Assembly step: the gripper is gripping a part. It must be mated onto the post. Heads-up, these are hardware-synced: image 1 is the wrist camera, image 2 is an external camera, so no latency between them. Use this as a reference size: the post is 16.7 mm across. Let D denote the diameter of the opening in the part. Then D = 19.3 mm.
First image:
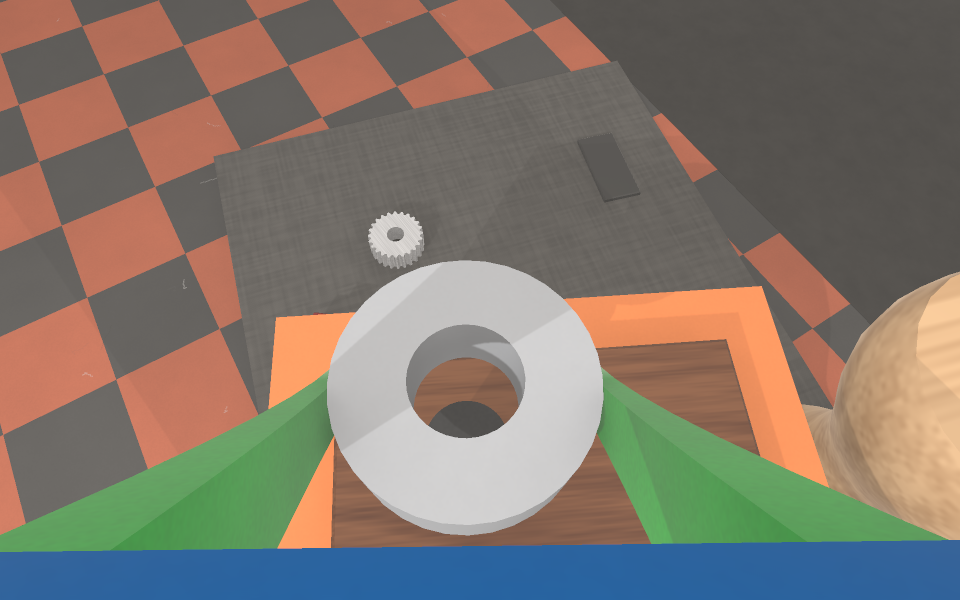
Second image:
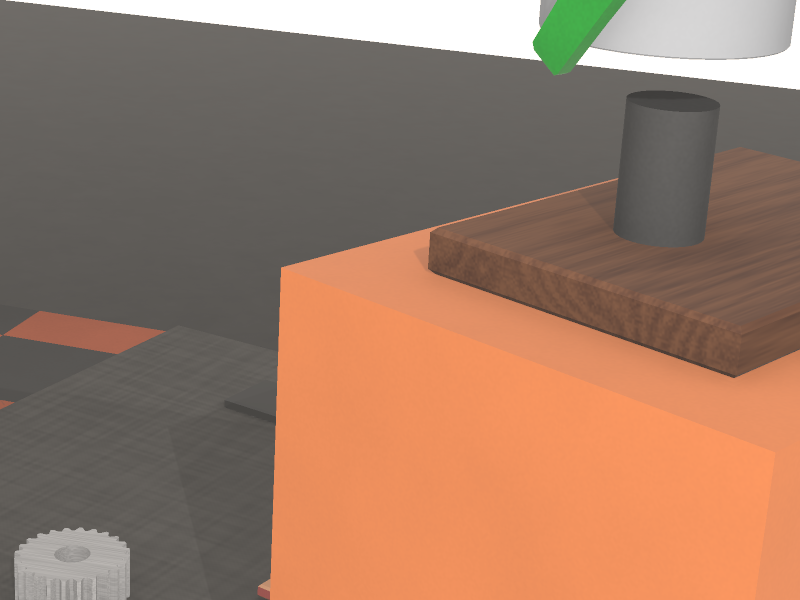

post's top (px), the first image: (466, 441)
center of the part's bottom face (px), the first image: (466, 406)
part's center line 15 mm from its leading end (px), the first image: (465, 378)
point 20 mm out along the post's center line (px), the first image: (466, 412)
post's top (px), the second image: (673, 101)
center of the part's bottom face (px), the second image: (663, 34)
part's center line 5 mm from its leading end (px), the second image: (666, 5)
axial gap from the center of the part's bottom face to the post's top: 11 mm
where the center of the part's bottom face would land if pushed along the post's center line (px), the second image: (656, 96)
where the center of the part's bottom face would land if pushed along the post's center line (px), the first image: (466, 423)
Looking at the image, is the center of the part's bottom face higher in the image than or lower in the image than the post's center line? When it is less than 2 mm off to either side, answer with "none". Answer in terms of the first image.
higher
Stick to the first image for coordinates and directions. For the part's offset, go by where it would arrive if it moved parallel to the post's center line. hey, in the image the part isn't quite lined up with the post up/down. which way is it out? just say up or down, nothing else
up
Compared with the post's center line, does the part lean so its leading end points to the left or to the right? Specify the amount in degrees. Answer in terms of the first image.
0°
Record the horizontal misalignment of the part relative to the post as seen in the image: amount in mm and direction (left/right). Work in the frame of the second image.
3 mm left
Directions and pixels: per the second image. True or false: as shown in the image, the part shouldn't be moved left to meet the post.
True
